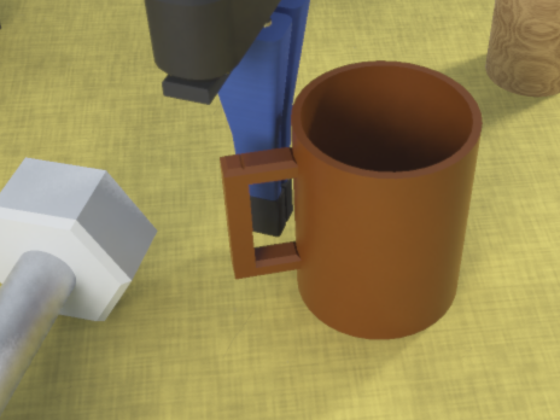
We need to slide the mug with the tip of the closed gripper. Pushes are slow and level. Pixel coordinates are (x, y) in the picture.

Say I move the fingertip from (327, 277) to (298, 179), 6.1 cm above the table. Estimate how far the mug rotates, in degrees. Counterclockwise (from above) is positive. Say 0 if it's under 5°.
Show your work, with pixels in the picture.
In the picture, it goes mostly up.
The center of mass is at (366, 215). Projected to the push's height, it's at (368, 175).
The push's line passes left of the center of mass.
Pushing up, left of the center of mass, turns it clockwise.
Answer: -31
